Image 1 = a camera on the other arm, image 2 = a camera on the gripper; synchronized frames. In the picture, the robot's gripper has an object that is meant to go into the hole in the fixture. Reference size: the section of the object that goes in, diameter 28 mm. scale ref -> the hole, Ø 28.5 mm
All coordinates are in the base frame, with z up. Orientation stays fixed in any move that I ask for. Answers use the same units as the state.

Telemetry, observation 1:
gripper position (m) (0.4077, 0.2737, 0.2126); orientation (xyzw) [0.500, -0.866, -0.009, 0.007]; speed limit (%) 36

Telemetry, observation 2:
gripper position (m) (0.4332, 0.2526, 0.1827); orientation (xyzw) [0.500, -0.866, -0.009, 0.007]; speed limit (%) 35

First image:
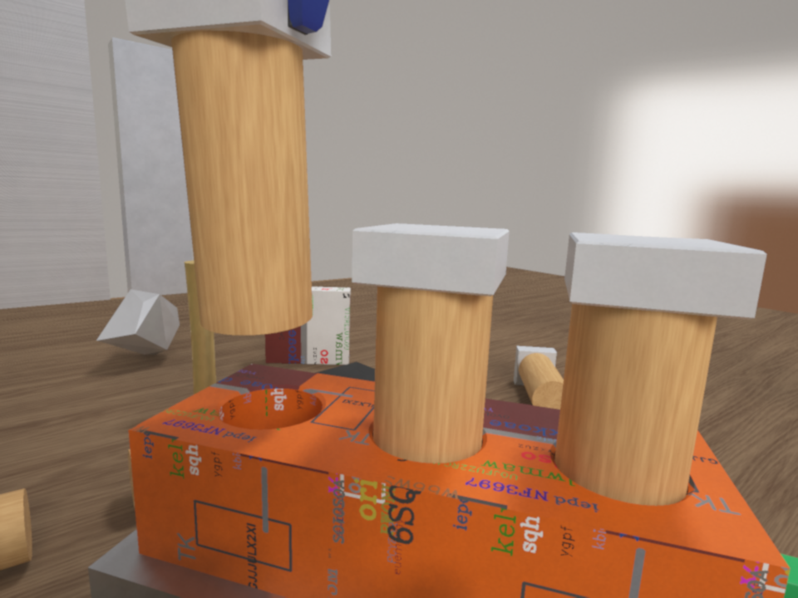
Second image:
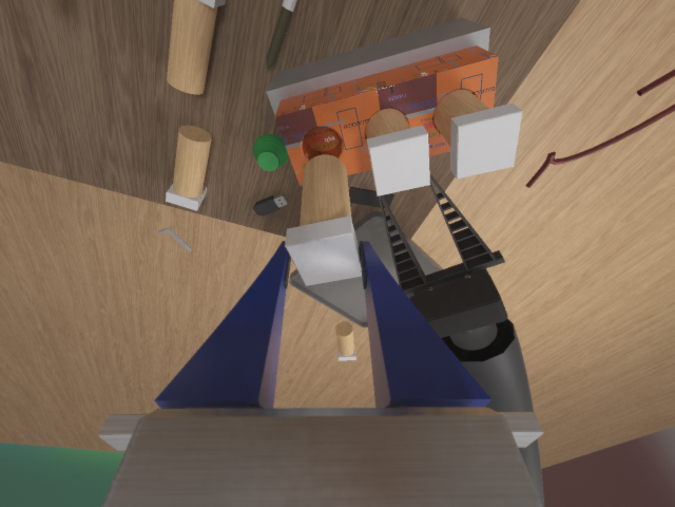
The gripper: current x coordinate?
0.4332

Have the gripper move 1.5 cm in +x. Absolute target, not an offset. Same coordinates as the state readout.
(0.4482, 0.2526, 0.1827)

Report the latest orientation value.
[0.500, -0.866, -0.009, 0.007]
